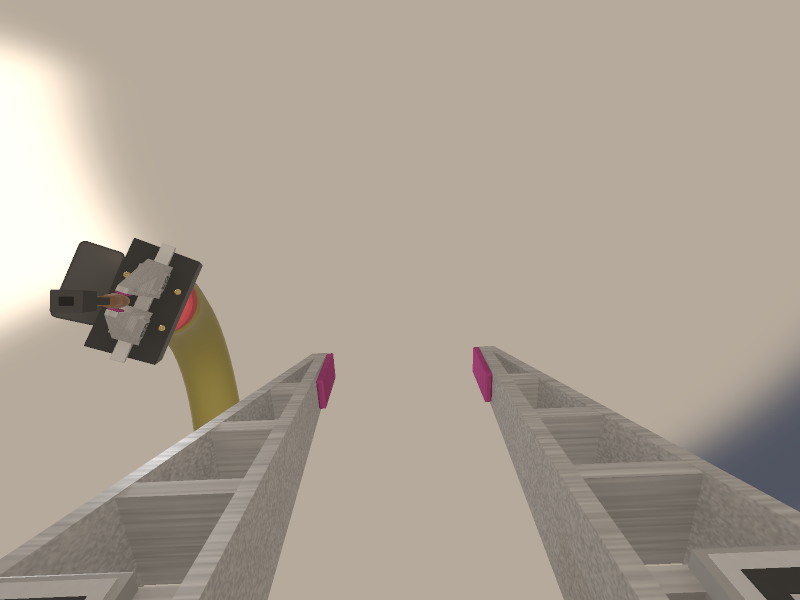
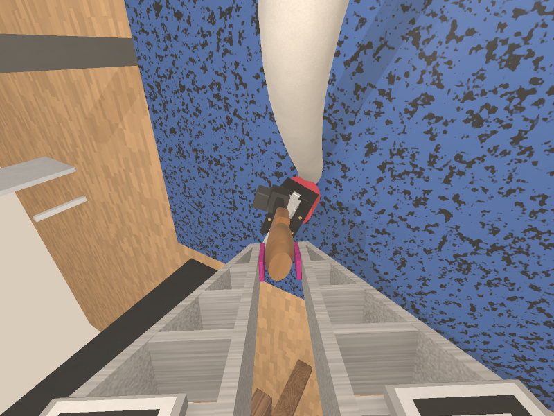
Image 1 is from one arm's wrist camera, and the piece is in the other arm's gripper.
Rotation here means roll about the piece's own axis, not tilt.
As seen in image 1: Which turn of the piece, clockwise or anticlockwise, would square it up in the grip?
clockwise
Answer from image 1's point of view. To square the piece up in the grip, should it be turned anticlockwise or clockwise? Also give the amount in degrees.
20° clockwise
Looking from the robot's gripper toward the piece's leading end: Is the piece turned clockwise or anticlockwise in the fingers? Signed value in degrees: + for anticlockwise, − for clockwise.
-20
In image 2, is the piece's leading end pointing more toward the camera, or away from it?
away
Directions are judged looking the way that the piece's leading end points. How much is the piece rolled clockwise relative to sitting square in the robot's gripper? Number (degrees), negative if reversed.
20
